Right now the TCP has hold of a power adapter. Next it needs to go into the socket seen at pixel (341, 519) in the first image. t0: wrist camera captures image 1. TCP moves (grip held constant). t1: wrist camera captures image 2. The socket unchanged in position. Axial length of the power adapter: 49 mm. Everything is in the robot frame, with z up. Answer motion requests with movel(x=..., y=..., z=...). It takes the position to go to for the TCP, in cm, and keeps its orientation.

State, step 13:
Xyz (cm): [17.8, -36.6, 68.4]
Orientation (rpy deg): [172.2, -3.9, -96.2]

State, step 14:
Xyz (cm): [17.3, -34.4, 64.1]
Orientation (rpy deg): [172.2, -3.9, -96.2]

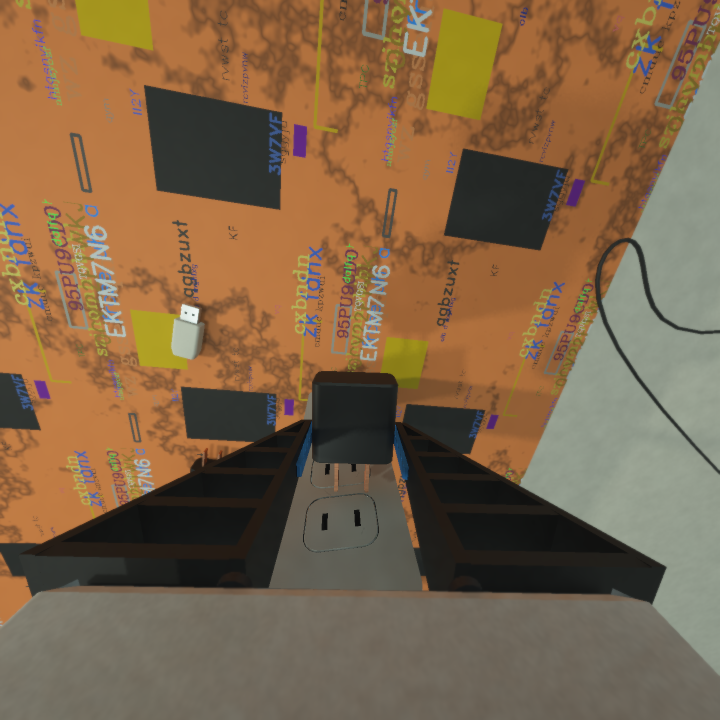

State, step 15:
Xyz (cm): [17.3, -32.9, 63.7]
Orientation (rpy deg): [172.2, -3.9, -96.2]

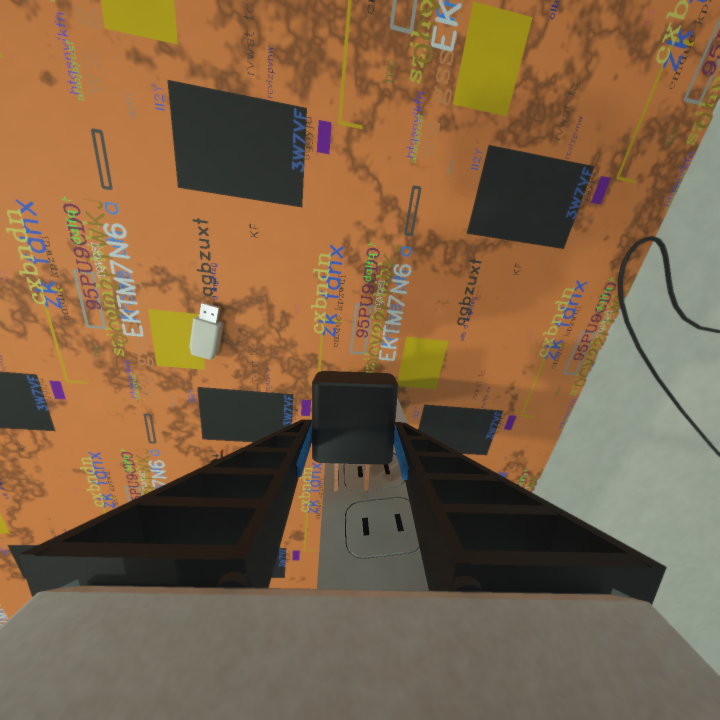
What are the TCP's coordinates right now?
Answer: [17.3, -32.9, 63.7]
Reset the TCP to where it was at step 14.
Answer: movel(x=17.3, y=-34.4, z=64.1)
